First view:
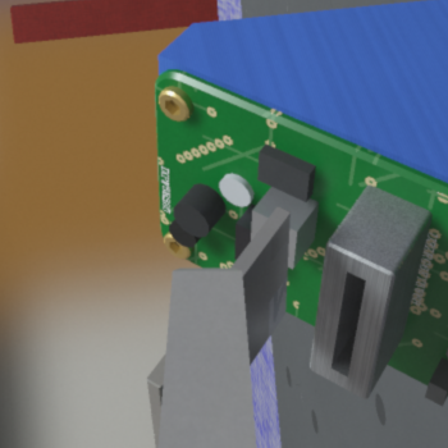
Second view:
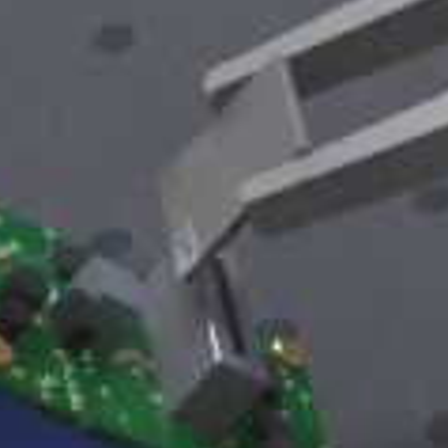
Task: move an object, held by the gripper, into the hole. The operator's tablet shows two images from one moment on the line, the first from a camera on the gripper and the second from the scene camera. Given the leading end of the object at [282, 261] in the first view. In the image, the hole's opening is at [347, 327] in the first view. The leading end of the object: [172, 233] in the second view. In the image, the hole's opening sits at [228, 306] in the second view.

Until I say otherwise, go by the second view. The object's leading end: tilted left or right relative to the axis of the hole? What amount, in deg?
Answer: Left, 1 degree
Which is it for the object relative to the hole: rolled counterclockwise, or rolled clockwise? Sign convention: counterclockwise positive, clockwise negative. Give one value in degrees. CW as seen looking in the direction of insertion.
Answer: 1
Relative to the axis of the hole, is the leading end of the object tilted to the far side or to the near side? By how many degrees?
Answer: Far side, 1 degree
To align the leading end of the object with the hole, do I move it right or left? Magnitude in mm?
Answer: Right, 14.7 mm
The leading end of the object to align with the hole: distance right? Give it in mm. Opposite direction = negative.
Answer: 14.7
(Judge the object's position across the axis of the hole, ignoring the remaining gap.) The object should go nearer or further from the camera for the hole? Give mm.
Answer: Nearer, 2.5 mm.
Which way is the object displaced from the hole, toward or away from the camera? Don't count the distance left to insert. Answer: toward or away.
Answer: away
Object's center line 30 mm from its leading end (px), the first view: [167, 422]
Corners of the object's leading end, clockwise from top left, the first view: [278, 205], [291, 211], [286, 312], [274, 306]
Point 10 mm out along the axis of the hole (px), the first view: [316, 376]
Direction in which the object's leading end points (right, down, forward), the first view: [0.54, -0.56, 0.62]
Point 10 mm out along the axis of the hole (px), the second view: [266, 264]
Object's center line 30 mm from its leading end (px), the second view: [287, 108]
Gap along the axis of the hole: 1.9 mm
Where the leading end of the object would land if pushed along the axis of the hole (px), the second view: [165, 241]
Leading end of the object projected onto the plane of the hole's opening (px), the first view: [288, 253]
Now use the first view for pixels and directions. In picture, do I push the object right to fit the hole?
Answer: Yes
